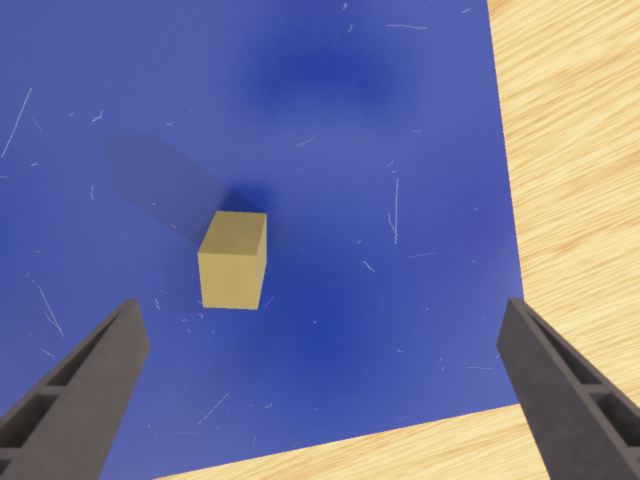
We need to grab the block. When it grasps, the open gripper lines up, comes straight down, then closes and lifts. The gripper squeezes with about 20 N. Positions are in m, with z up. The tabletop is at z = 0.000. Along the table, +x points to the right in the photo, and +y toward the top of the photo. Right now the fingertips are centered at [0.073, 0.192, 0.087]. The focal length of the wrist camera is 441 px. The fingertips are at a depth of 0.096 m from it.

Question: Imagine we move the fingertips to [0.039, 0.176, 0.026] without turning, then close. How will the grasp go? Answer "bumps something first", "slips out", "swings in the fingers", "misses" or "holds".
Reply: holds

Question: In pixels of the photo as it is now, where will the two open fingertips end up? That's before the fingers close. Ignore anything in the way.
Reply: [118, 243] and [337, 242]

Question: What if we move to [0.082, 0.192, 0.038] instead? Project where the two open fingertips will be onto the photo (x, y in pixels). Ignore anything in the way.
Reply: [227, 218] and [476, 217]

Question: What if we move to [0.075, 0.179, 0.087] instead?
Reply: [166, 368] and [500, 367]

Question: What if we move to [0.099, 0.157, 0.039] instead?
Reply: [286, 308] and [508, 307]
